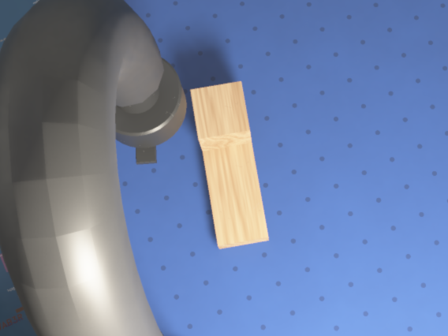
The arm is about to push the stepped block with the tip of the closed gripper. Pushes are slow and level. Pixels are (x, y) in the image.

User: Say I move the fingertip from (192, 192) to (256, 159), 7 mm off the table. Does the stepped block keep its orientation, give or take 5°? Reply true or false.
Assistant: false
